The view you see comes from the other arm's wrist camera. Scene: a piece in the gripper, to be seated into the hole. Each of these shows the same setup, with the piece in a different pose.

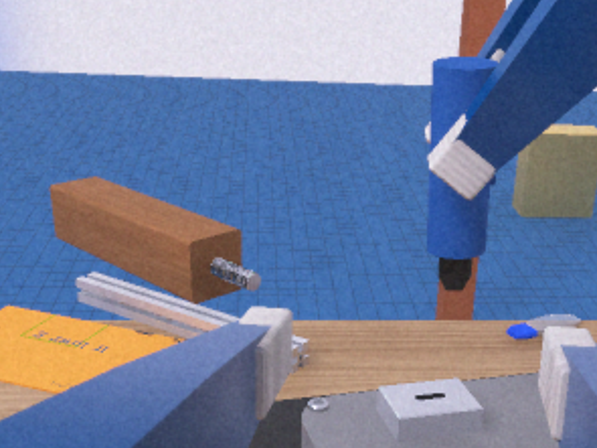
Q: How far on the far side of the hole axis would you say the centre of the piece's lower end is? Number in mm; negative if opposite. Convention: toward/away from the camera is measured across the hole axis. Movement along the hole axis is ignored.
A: +1.6
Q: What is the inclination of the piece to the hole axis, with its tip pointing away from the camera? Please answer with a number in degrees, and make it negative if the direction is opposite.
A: +5
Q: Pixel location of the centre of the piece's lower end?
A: [454, 289]
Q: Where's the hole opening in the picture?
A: [430, 396]

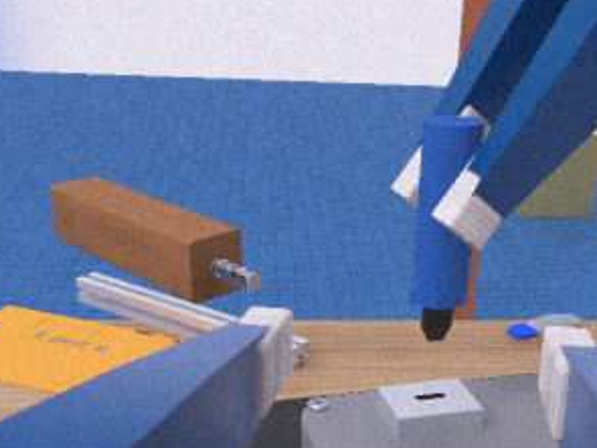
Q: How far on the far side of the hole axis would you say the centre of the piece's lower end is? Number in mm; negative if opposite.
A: 0.0
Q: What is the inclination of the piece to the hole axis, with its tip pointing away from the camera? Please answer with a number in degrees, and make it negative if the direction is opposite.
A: 0
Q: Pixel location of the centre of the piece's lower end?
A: [435, 339]
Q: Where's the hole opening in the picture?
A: [430, 396]

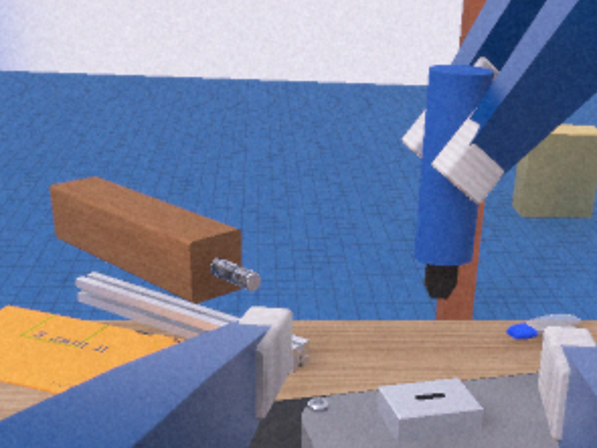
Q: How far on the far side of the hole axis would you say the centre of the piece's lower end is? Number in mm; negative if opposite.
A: 0.0
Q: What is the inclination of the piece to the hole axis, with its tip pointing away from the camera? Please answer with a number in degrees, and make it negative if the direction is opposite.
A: +2
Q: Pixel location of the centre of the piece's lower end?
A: [439, 298]
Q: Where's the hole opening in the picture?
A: [430, 396]

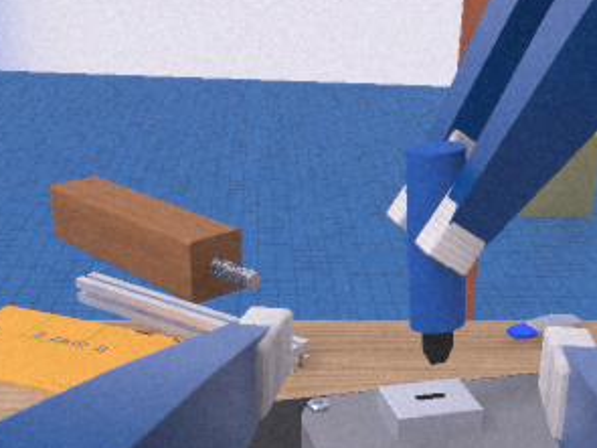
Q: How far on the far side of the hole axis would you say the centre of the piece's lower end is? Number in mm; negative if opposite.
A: -1.9
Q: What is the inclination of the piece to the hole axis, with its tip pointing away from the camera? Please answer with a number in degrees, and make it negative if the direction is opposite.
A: +1
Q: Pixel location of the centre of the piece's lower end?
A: [438, 362]
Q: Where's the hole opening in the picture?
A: [430, 396]

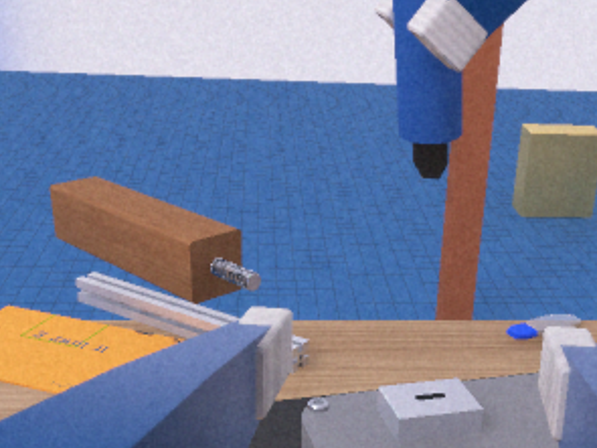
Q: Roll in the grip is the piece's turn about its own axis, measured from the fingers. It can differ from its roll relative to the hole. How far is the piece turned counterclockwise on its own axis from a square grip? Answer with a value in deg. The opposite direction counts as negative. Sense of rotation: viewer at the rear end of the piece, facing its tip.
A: -29
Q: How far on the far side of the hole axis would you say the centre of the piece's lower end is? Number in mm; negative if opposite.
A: -1.3
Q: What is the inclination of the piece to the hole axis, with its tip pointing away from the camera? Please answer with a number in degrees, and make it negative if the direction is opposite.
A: +13
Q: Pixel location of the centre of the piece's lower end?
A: [431, 177]
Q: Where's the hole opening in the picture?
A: [430, 396]

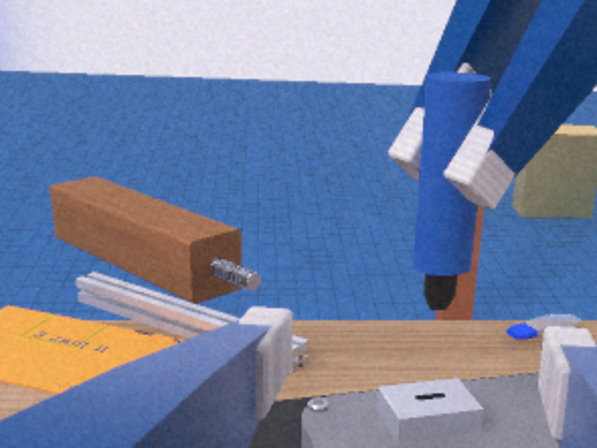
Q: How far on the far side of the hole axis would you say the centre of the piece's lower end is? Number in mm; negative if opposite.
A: -3.7
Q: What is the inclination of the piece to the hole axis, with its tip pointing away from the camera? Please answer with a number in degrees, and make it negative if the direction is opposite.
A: 0
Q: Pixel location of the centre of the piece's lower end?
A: [438, 308]
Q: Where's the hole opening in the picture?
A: [430, 396]

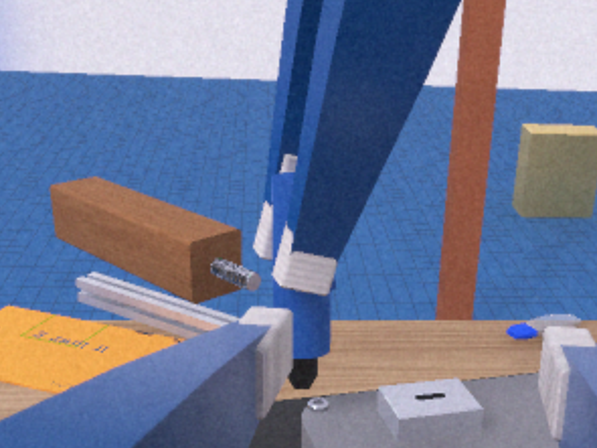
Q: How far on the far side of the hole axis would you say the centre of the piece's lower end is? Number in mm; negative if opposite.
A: -2.1
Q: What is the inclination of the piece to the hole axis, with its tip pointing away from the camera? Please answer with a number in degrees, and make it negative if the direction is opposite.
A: -1
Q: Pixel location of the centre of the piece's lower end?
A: [301, 387]
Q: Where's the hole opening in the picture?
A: [430, 396]

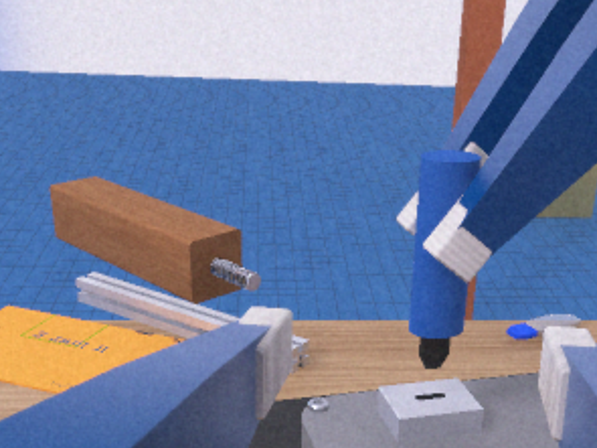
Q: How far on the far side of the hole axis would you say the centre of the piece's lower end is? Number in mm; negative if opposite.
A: 0.0
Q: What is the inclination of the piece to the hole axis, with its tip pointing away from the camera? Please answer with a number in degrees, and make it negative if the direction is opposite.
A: 0
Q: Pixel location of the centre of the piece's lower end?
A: [432, 367]
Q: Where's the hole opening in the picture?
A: [430, 396]
